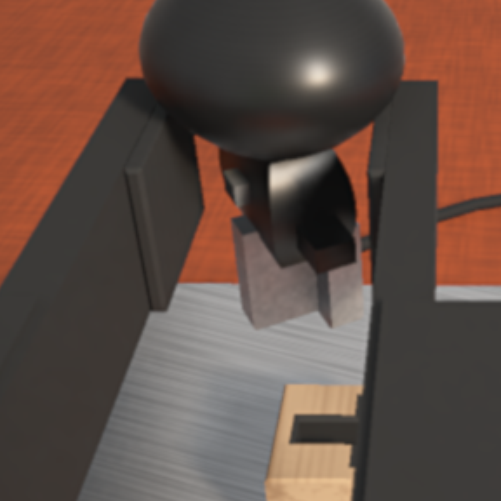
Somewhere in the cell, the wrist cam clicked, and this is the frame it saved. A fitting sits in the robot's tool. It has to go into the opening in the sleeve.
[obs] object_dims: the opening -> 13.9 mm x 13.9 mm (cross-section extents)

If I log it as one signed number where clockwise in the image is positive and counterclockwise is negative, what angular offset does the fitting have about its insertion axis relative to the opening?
-29°
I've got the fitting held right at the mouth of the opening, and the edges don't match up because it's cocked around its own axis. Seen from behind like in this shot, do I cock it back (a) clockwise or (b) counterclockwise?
a
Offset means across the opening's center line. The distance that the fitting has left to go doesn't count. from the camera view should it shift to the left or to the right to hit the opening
to the right
